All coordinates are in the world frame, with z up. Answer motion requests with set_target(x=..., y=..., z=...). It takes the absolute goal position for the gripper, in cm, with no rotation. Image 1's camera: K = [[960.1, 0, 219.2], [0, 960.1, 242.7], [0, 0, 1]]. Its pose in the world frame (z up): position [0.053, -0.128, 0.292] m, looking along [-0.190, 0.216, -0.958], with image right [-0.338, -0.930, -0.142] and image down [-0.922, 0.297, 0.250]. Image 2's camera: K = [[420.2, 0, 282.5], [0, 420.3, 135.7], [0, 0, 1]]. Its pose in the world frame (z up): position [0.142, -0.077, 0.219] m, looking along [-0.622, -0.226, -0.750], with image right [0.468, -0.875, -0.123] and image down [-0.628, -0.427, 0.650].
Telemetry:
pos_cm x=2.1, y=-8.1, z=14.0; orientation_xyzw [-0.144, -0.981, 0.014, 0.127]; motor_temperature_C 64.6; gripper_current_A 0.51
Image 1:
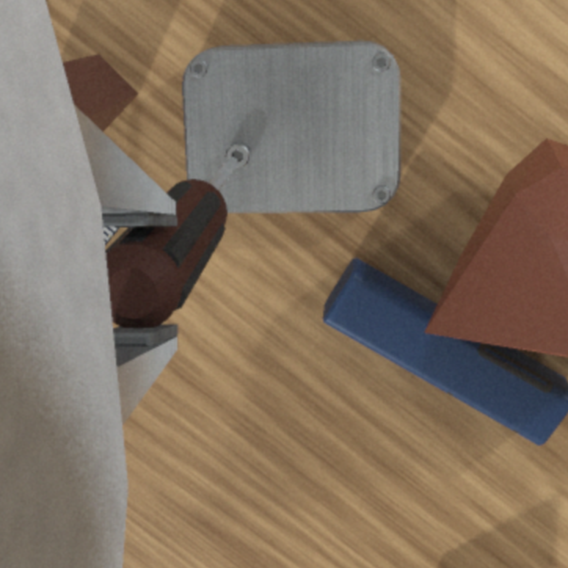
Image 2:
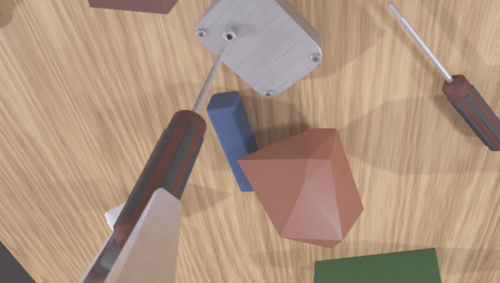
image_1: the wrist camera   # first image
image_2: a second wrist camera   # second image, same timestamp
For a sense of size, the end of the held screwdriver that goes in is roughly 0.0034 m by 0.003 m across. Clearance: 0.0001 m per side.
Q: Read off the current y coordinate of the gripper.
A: -8.1
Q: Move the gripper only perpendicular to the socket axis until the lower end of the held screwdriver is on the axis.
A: set_target(x=2.1, y=-8.1, z=14.0)
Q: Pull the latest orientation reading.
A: [-0.144, -0.981, 0.014, 0.127]
